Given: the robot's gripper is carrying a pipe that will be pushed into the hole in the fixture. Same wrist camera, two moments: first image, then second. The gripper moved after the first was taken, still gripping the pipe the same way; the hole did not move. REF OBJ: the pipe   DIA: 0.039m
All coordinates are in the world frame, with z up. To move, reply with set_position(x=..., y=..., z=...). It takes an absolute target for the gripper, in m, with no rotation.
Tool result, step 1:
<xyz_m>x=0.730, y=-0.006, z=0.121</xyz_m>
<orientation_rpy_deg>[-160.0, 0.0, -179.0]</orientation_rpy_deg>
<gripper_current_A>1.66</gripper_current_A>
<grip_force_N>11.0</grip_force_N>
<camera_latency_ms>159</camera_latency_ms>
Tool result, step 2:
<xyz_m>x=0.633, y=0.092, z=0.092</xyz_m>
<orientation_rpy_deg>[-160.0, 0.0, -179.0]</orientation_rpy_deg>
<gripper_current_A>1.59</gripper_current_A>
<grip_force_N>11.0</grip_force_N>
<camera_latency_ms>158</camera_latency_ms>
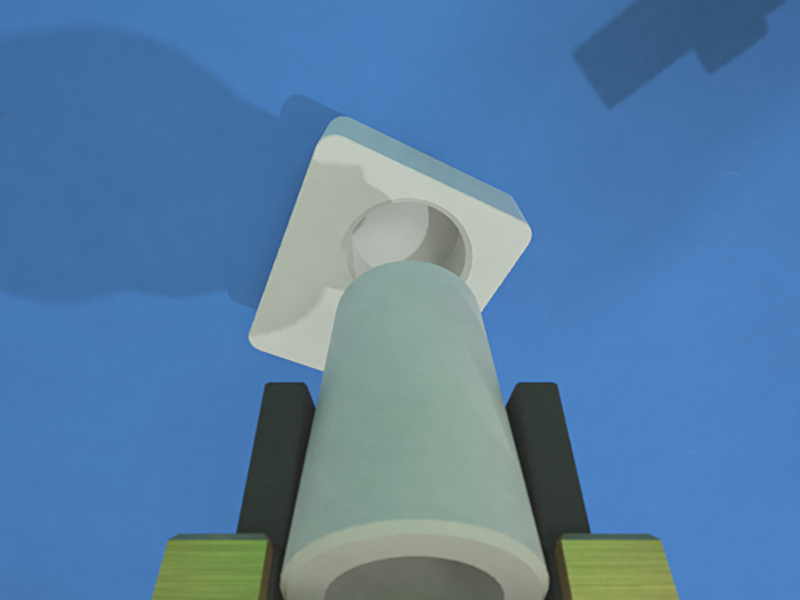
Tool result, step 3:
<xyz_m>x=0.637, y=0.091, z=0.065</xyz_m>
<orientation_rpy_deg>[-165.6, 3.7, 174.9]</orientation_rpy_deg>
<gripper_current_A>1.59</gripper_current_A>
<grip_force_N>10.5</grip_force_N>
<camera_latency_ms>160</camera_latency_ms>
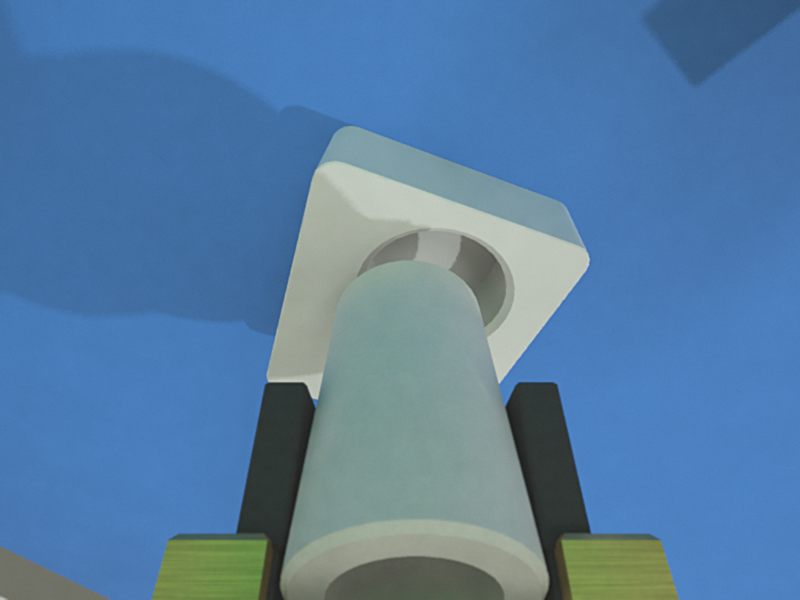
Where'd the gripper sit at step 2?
x=0.633, y=0.092, z=0.092
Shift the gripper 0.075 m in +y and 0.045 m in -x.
set_position(x=0.592, y=0.166, z=0.065)
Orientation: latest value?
[-165.6, 3.7, 174.9]
